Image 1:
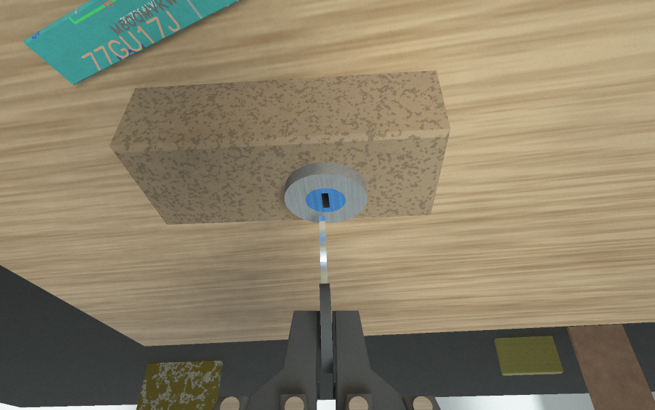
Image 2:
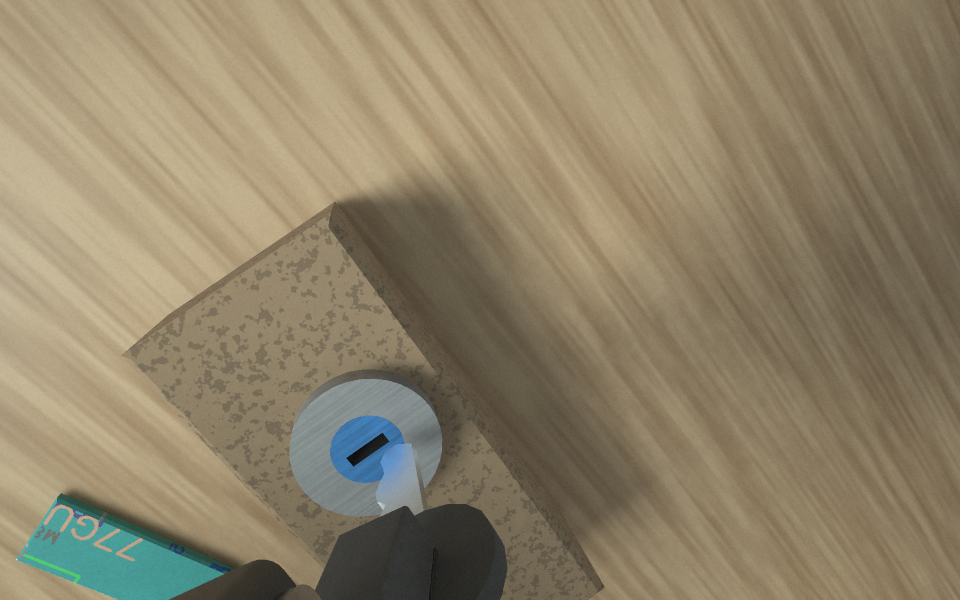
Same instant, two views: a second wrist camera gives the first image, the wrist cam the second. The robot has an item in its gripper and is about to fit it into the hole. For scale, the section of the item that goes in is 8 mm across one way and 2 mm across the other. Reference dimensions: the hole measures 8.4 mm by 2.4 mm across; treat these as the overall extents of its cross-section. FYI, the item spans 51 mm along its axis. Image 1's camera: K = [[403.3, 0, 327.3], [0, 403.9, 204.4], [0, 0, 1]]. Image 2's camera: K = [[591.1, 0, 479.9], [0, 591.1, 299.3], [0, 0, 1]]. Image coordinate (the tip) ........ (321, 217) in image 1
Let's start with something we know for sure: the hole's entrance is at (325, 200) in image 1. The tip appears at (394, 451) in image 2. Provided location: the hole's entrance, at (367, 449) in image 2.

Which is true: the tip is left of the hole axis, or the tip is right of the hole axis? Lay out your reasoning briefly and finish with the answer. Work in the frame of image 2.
Tip at (394, 451), hole at (367, 449)
Gap along the axis ≈ 4.1 mm
Pushed straight in, it lands at (392, 441)
Its miss has a component of 25.5 px right
Scale that way ≈ 5.33 px/mm
Offset = 25.5 / 5.33 = 4.8 mm
Answer: right

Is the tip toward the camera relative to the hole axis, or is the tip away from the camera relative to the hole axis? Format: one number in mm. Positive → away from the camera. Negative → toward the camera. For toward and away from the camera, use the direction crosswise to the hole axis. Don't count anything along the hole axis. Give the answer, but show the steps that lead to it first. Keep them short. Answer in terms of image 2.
Image 2: tip at (394, 451), hole at (367, 449)
Image 1: tip at (321, 217), hole at (325, 200)
Let g be the gap along the axis, d the offset away from image 2's camera, and s the offset to the right in image 2
s ≈ 4.8 mm
In image 2 it looks 0.9 mm out along the axis: 0.46 g + 0.89 d - 0.04 s = 0.9
In image 1 it looks 6.1 mm out along the axis: 0.8 g - 0.25 d + 0.54 s = 6.1
Solving: g = 4.1 mm, d = -0.9 mm
Answer: -0.9

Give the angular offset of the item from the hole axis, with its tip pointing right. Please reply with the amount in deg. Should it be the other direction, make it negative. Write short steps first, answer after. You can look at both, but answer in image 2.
Tip at (394, 451)
10 mm back along its center line: (397, 477)
If it were straight, that would be at (398, 480)
The difference has a component of 0.8 px left
At about 6.01 px/mm, that's 0.8 / 6.01 = 0.1 mm
Its rear end leans asin(0.1 / 10) = 1° that way, so its tip points right
Answer: 1

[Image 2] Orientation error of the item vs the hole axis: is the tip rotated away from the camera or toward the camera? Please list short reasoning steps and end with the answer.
If it were straight, the item would be seen about 28° from end-on
It's seen about 25° from end-on
Its rear end leans 28 - 25 = 3° toward the camera, so its tip points away from the camera
Answer: away
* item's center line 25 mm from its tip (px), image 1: (324, 284)
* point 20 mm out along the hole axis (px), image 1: (325, 251)
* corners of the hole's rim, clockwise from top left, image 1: (321, 193), (328, 193), (329, 207), (323, 207)
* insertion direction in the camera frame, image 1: [0.01, -0.81, 0.59]
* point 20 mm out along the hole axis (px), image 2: (371, 509)
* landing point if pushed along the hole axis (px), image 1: (322, 208)
